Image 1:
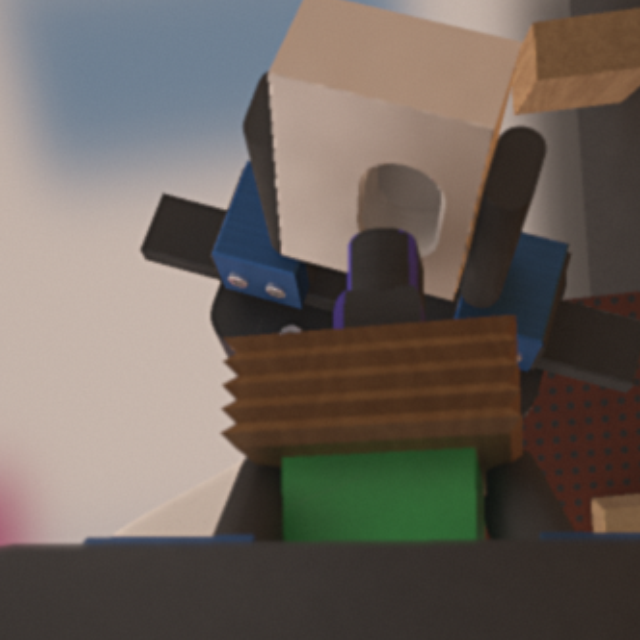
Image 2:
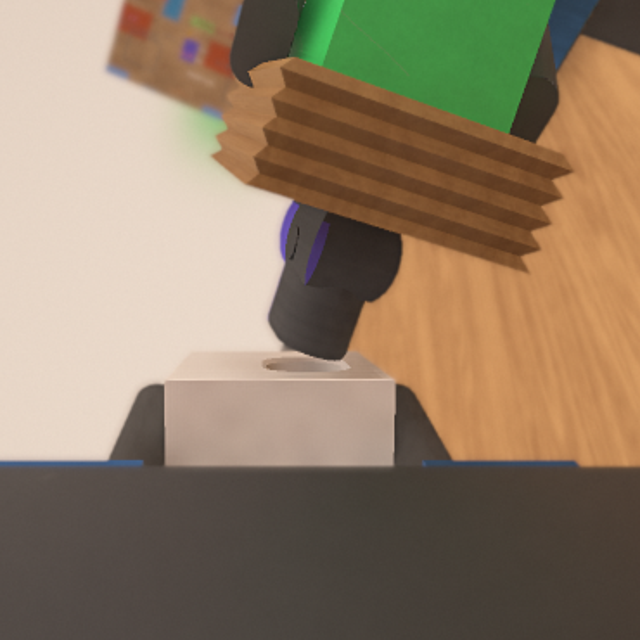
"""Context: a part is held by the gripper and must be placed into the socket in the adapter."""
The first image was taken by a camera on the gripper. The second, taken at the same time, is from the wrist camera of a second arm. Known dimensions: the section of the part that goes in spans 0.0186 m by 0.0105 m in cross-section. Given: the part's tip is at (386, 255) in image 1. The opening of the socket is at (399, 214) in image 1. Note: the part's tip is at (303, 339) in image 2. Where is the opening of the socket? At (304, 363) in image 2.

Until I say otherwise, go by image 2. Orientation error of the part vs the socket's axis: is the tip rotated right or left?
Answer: Left
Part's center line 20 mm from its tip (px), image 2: (348, 207)
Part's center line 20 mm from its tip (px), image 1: (388, 378)

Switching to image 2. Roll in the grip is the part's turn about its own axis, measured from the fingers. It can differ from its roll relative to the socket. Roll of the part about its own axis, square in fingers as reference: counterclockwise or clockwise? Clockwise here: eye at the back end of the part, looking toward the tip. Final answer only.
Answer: Counterclockwise

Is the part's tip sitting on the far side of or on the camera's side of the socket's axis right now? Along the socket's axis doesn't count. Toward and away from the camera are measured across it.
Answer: Camera's side

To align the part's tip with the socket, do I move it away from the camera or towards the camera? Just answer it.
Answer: Away
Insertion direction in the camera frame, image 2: [0.00, 0.99, 0.13]

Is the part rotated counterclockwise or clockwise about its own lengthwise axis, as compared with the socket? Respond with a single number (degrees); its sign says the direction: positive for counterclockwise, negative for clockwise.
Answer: +11
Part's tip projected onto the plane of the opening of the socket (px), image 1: (394, 233)

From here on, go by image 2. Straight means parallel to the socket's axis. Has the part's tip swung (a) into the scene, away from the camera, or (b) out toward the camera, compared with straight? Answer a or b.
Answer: a

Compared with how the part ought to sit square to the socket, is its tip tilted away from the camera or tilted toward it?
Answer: Away from the camera
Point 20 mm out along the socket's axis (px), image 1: (360, 322)
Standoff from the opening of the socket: 4 mm

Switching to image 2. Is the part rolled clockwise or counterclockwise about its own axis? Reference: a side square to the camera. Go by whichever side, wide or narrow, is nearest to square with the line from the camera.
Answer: Counterclockwise
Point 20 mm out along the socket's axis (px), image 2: (305, 232)
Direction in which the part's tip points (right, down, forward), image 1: [0.00, -0.96, 0.27]
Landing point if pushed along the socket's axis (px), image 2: (303, 367)
